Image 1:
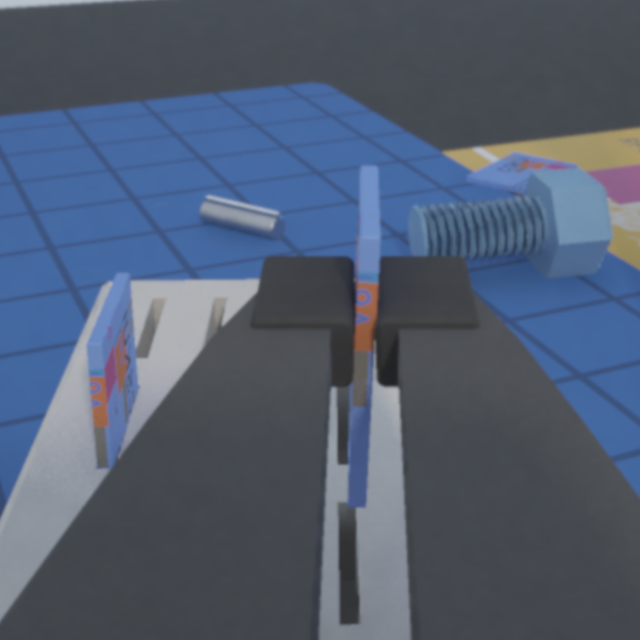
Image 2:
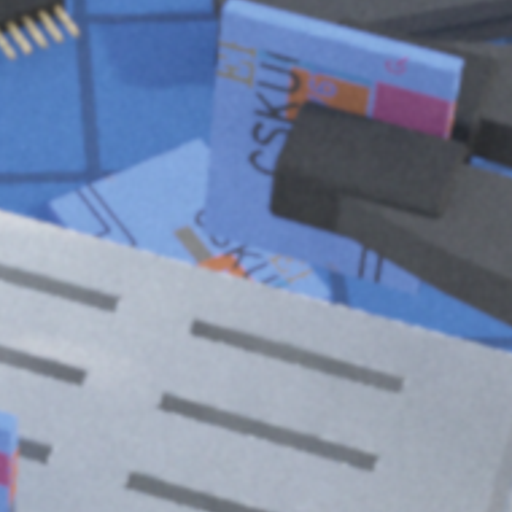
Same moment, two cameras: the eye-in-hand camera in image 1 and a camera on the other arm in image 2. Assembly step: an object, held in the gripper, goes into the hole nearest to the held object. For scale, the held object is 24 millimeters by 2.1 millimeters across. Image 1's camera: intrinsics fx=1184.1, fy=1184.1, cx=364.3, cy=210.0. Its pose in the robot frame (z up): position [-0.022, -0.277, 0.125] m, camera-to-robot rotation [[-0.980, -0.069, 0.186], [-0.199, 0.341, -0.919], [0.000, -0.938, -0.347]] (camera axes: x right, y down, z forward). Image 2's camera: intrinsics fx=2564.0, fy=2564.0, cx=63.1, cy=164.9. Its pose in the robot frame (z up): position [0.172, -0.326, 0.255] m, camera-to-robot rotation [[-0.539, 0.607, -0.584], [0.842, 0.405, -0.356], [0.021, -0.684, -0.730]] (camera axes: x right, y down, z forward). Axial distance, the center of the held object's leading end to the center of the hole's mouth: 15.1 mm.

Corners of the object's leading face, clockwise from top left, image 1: [349, 401], [365, 402], [366, 509], [347, 508]
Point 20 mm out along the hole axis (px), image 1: [347, 415]
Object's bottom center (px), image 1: [357, 451]
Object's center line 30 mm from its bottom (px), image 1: [368, 215]

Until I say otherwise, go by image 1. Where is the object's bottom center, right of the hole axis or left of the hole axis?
Right

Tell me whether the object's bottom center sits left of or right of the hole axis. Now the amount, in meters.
Right, 0.0011 m
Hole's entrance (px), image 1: [348, 557]
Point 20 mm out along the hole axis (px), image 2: [313, 235]
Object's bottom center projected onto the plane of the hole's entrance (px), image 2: [298, 347]
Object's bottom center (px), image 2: [311, 258]

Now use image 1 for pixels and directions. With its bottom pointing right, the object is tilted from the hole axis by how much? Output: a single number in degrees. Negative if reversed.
-2.6

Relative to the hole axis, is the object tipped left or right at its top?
Right
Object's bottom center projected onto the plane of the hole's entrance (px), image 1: [357, 556]

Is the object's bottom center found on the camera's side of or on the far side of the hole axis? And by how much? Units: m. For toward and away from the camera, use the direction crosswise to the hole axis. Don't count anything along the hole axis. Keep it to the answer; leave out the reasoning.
Far side, 0.0001 m

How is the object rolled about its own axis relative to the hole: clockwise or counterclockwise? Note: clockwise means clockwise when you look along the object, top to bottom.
Clockwise
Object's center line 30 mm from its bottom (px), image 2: [339, 48]

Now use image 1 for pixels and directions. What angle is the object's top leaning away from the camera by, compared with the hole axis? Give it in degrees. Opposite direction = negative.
0.6
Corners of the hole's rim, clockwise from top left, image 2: [195, 317], [405, 377], [400, 393], [188, 333]
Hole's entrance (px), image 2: [296, 354]
